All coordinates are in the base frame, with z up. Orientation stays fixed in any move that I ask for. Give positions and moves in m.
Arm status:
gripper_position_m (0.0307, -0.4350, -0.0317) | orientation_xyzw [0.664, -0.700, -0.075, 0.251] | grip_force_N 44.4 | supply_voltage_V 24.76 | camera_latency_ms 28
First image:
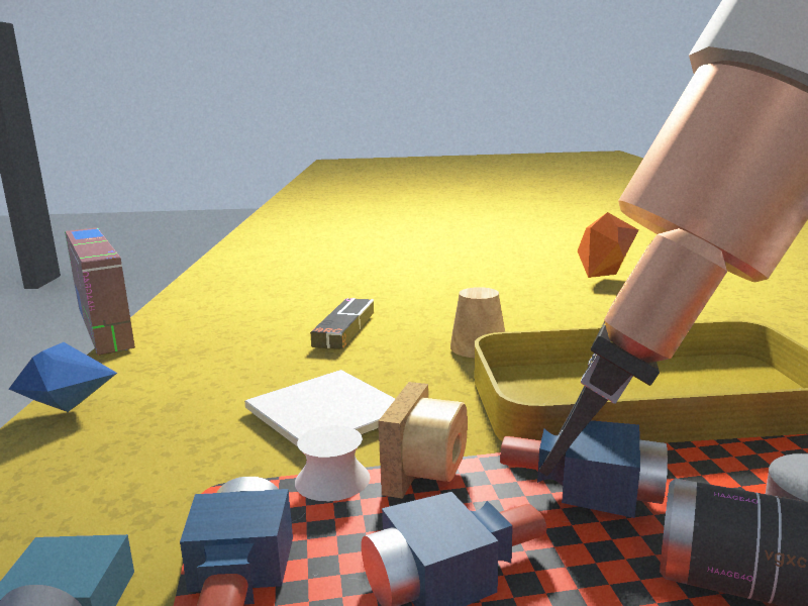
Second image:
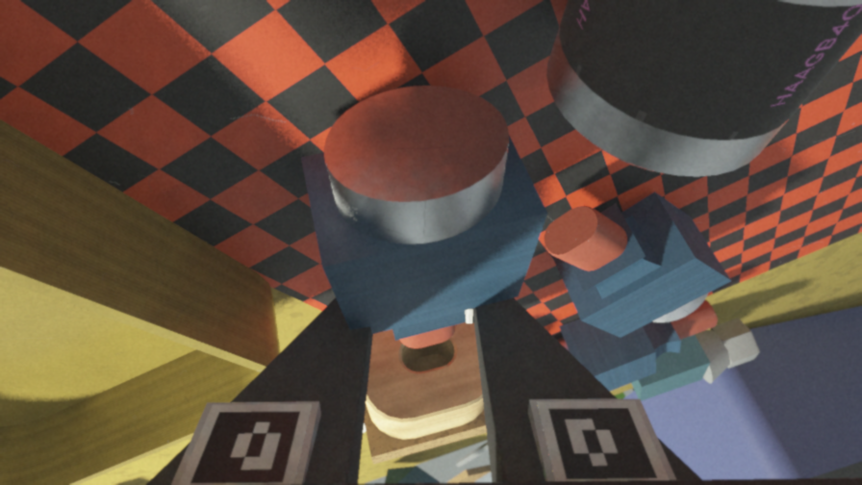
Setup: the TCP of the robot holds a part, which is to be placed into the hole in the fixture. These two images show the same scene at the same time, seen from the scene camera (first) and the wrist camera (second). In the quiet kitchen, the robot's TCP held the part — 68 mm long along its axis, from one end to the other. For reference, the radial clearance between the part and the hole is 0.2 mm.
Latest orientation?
[0.664, -0.700, -0.075, 0.251]
